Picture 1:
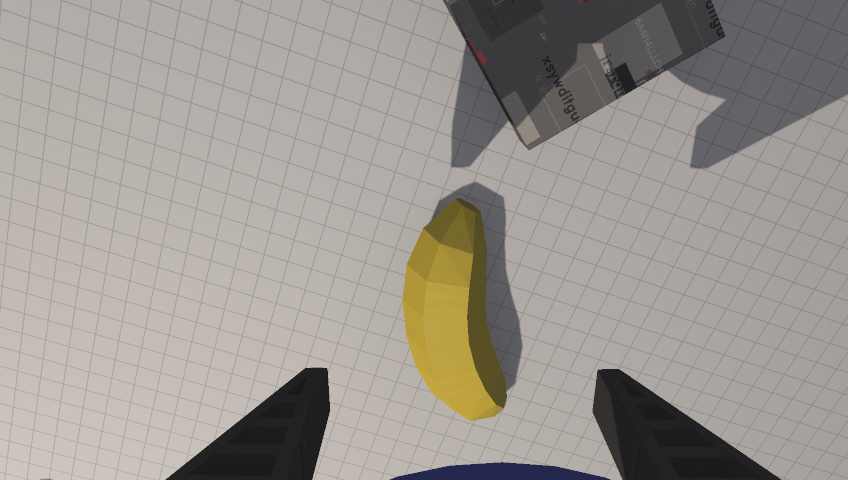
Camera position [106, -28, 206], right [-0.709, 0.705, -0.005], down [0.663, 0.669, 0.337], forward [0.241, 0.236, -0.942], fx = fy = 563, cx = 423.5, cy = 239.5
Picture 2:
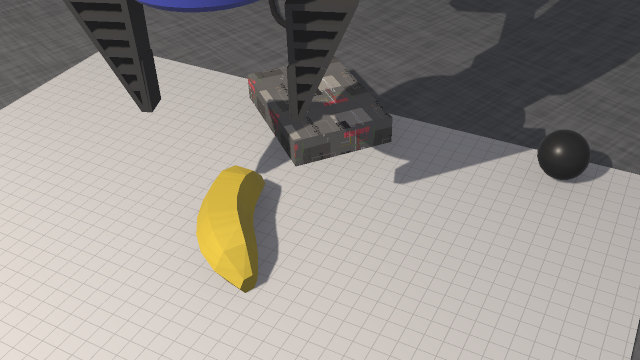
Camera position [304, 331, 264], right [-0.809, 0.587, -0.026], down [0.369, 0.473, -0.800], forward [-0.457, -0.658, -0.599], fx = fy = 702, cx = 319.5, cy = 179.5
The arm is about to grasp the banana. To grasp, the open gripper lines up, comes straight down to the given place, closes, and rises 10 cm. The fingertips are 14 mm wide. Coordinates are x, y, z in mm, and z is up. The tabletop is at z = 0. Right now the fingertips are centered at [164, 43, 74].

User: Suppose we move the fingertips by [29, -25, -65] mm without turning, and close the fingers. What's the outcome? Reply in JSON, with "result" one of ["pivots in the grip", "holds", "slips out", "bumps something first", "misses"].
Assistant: {"result": "bumps something first"}

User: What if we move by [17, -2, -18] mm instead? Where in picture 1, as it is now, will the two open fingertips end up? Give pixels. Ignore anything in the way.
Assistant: [298, 384] and [532, 385]

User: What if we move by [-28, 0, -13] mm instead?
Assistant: [403, 302] and [659, 303]
